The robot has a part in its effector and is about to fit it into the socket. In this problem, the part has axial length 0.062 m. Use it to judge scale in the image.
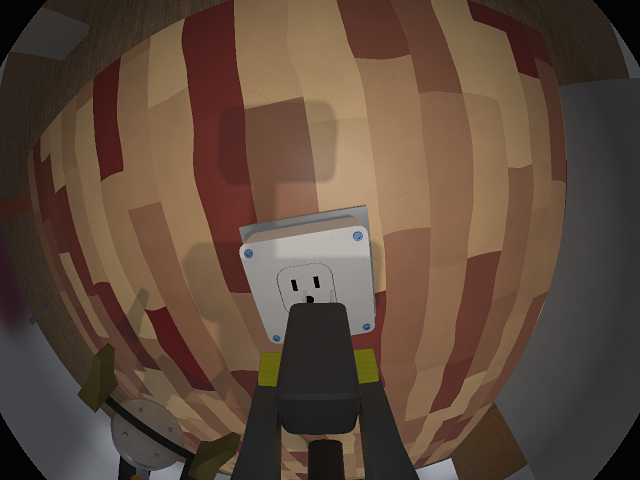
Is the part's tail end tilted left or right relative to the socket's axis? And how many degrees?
0.0°
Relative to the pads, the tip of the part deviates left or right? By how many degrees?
right, 1.8°
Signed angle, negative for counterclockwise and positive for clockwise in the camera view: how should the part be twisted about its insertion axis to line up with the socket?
-8.6°
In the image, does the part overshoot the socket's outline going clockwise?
Yes.
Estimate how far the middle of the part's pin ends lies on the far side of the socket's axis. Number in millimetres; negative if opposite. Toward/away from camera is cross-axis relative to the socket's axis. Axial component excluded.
-4.2
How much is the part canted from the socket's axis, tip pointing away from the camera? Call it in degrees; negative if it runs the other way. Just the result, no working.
0.0
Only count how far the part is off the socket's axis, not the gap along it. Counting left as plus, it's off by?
-6.2 mm
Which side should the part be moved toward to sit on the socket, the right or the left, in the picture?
left
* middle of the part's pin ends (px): [318, 303]
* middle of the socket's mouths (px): [307, 291]
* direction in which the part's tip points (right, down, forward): [-0.01, -0.32, 0.95]
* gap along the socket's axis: 17.9 mm
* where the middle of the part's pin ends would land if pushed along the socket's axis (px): [318, 285]
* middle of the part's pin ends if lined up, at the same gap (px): [305, 309]
